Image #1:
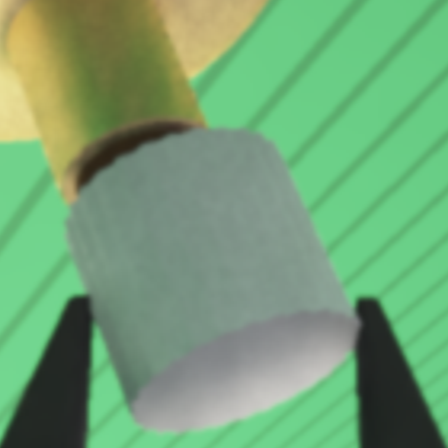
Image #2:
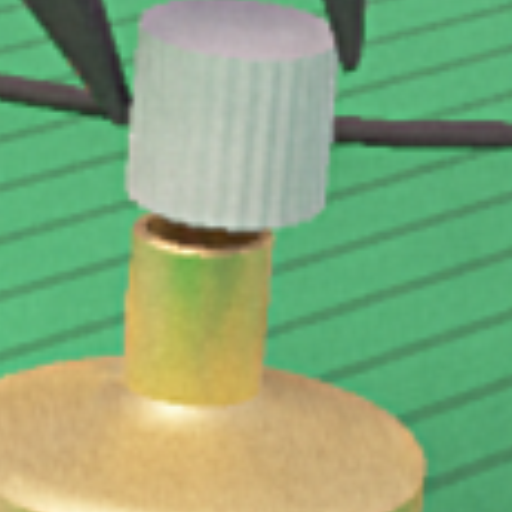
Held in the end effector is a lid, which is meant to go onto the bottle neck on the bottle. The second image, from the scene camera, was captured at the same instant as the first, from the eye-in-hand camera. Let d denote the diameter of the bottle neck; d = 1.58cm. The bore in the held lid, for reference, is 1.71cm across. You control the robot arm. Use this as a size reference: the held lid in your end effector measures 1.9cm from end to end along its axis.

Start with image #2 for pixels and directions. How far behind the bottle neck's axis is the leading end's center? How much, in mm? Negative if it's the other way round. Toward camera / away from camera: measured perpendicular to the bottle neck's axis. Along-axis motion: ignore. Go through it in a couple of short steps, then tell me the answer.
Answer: Image #2: leading end at (225, 194), bottle neck at (203, 229)
Image #1: leading end at (174, 199), bottle neck at (139, 172)
Let g be the gap along the axis, d the offset away from image #2's camera, and s the offset to the right in image #2
s ≈ 2.2 mm
In image #2 it looks 4.0 mm out along the axis: 0.95 g + 0.32 d = 4.0
In image #1 it looks 3.6 mm out along the axis: 0.85 g - 0.53 d + 0.03 s = 3.6
Solving: g = 4.2 mm, d = 0.1 mm
So: +0.1
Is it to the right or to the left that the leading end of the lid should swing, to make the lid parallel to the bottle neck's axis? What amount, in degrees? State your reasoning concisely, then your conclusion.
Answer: Leading end at (225, 194)
10 mm back along its center line: (232, 109)
If it were straight, that would be at (231, 108)
The difference has a component of 1.0 px to the right
At about 9.08 px/mm, that's 1.0 / 9.08 = 0.1 mm
Its rear end leans asin(0.1 / 10) = 1° that way, so its leading end points to the left
So: Right, 1°
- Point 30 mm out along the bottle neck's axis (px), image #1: (247, 446)
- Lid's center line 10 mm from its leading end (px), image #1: (210, 287)
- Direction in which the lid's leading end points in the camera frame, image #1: [-0.35, -0.86, 0.36]
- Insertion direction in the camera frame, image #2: [-0.08, 0.92, 0.38]
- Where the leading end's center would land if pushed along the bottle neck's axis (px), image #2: (222, 230)
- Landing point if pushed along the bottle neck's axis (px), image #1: (160, 164)
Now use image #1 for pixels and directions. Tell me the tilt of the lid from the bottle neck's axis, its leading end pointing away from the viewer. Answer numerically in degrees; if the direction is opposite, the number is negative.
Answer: -1
